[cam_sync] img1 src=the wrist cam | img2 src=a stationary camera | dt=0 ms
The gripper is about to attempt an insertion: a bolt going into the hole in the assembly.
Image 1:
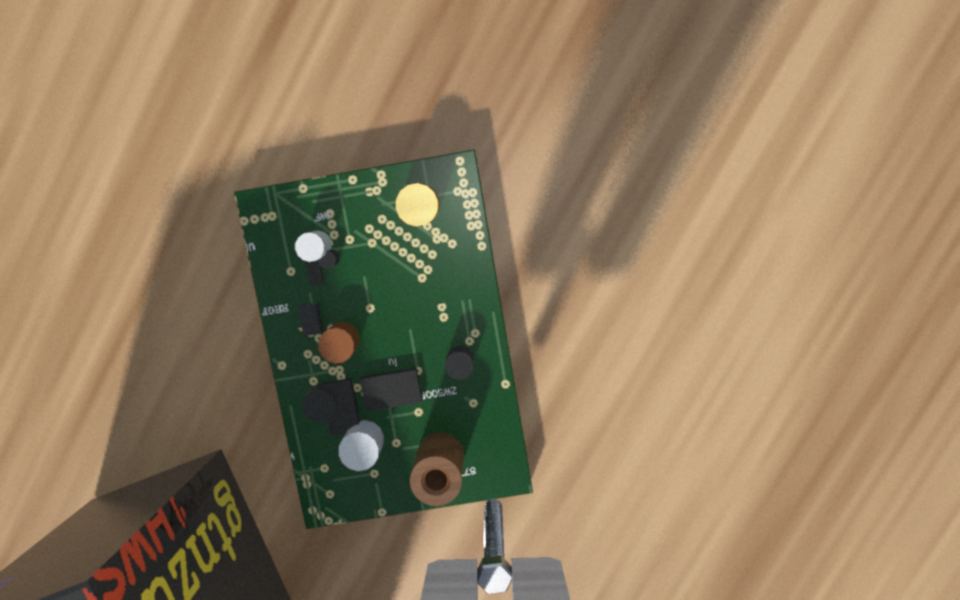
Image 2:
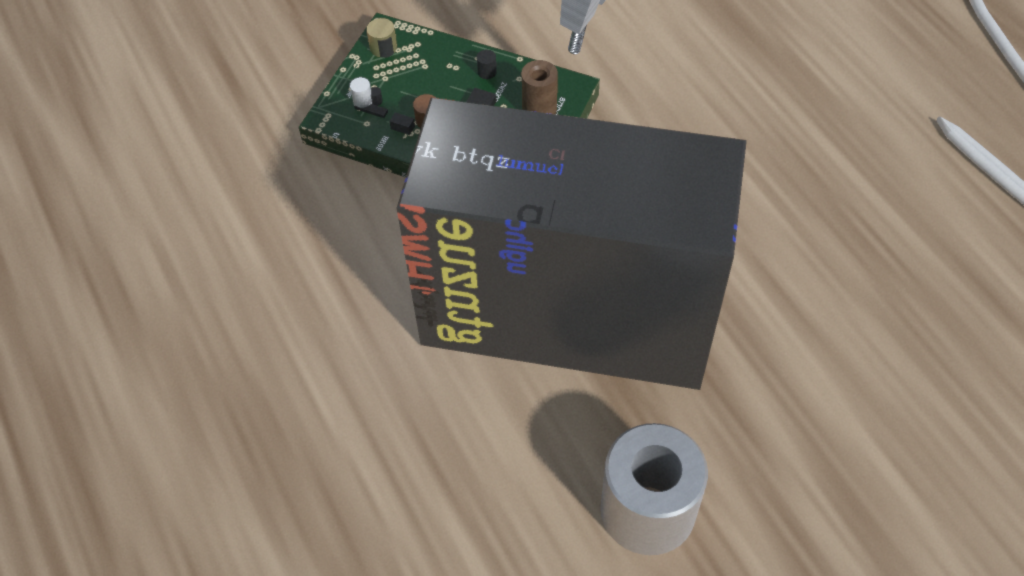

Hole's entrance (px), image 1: (435, 481)
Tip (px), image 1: (493, 506)
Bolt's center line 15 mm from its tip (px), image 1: (494, 564)
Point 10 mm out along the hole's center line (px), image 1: (431, 506)
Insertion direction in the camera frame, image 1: [0.01, -0.14, 0.99]
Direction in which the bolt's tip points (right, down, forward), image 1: [0.01, -0.29, 0.96]
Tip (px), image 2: (574, 49)
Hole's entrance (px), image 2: (539, 73)
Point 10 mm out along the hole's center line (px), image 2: (539, 41)
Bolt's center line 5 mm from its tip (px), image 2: (577, 35)
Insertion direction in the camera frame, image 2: [0.02, 0.54, 0.84]
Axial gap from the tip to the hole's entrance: 1 mm
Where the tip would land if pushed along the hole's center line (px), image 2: (573, 54)
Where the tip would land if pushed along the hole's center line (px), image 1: (493, 503)
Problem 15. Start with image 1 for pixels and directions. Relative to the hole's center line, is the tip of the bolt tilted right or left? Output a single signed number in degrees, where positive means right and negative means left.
-1.0
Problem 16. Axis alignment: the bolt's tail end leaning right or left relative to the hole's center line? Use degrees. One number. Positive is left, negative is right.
-1.0
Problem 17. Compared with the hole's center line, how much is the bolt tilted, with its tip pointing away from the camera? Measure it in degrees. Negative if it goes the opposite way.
-8.8
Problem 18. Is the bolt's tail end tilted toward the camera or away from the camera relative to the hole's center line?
Away
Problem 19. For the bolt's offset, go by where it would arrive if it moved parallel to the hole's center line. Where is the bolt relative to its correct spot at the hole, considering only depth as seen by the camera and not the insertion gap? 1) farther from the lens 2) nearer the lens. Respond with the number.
1
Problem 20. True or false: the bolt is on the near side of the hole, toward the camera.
False
